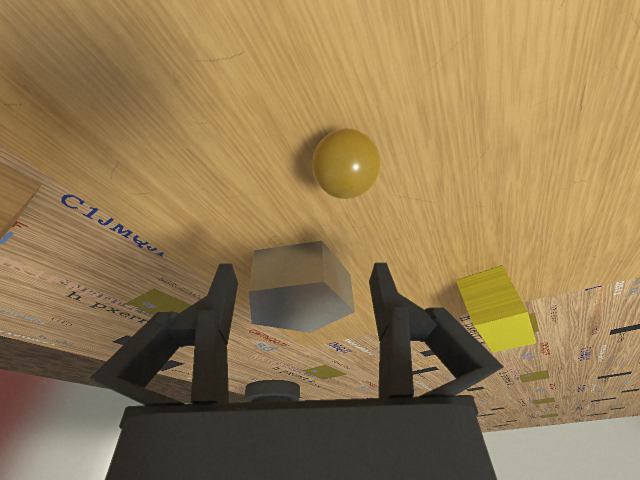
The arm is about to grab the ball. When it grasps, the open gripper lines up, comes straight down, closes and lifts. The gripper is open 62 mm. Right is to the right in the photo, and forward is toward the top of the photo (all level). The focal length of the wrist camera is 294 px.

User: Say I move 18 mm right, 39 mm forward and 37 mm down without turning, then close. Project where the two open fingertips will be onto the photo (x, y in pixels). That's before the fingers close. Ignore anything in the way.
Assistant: (269, 150) and (410, 152)

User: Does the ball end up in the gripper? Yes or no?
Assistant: Yes
